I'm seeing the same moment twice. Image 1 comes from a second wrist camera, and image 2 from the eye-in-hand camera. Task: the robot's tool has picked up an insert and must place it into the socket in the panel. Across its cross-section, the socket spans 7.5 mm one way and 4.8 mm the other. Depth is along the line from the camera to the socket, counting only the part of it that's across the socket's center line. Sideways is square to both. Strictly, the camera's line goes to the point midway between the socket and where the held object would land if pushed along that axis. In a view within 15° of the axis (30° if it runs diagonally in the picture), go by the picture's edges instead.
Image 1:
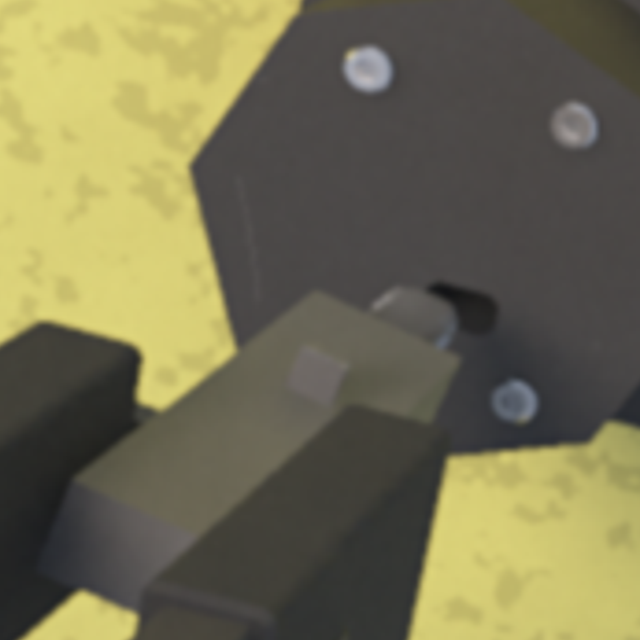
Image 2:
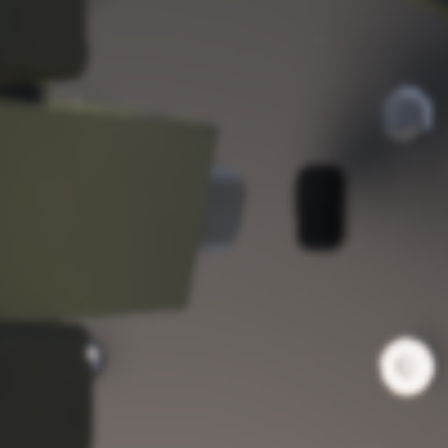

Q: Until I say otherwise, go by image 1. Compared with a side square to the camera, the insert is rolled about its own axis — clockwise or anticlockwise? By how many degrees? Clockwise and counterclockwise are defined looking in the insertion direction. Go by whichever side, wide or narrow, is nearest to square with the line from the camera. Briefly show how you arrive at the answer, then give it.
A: Across its tip, its midline runs from (406, 297) to (451, 318)
Square to the camera, that would run from (411, 291) to (447, 324)
So it's rolled about 20° anticlockwise
Answer: Anticlockwise, 20°

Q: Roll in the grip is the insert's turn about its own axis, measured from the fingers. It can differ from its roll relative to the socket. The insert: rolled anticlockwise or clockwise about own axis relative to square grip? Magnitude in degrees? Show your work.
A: Across its tip, its midline runs from (406, 297) to (451, 318)
Square in the fingers, that would run from (405, 301) to (453, 314)
So it's rolled about 11° clockwise
Answer: Clockwise, 11°

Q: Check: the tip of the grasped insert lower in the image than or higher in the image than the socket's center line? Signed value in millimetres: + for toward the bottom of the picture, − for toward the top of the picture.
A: -2.1

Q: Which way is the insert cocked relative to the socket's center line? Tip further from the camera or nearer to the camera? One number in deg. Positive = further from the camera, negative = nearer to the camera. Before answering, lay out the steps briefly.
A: If it were straight, the insert would be seen about 31° from end-on
It's seen about 31° from end-on
Its rear end leans 31 - 31 = 0°
Answer: 0

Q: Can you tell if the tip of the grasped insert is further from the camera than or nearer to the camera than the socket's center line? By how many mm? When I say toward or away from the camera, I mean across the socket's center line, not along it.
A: Nearer, 3.4 mm

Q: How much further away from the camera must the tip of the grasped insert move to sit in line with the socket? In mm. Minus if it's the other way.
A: +3.4
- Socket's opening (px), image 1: (460, 308)
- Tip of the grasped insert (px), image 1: (429, 308)
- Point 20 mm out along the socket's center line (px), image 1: (374, 391)
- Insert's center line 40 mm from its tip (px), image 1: (211, 508)
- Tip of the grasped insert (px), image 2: (228, 208)
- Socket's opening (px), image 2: (320, 207)
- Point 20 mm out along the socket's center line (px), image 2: (217, 206)
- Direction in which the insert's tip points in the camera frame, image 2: [0.39, 0.03, 0.92]
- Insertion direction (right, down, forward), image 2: [0.39, 0.03, 0.92]
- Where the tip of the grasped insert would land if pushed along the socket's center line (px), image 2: (276, 208)
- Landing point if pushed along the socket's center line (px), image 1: (467, 272)
